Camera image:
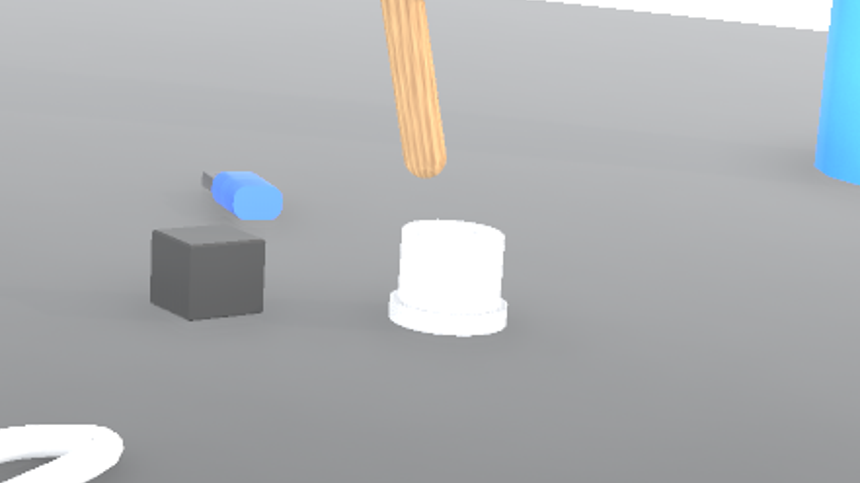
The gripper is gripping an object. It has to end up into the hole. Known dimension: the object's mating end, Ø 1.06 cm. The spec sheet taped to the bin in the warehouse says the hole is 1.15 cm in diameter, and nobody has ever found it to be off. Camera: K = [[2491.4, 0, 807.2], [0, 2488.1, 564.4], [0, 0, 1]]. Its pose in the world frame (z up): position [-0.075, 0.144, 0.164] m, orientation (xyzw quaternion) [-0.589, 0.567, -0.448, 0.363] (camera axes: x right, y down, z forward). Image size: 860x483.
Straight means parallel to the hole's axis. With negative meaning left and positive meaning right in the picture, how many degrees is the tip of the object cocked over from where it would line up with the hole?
12°
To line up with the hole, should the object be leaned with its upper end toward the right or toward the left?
Its upper end should be leaned toward the right.
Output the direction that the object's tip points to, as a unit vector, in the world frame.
[-0.01, -0.20, -0.98]
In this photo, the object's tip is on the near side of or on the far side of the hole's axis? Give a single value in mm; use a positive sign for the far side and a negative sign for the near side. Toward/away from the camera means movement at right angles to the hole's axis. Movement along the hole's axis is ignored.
+3.8
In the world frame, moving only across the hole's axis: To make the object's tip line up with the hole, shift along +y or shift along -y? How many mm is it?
-y, 7.5 mm
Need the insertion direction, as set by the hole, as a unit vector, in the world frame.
[0.00, 0.00, -1.00]
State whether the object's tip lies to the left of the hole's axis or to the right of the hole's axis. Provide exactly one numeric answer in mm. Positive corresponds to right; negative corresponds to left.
-7.2
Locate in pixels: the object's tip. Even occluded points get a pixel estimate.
[427, 177]
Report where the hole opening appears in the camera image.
[453, 231]
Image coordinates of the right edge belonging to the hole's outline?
[476, 233]
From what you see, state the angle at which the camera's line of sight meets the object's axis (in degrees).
80 deg
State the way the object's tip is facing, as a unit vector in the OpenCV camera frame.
[0.09, 0.94, 0.33]
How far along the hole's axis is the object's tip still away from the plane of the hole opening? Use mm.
12.2 mm
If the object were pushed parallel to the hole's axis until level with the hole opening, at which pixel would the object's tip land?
[424, 225]
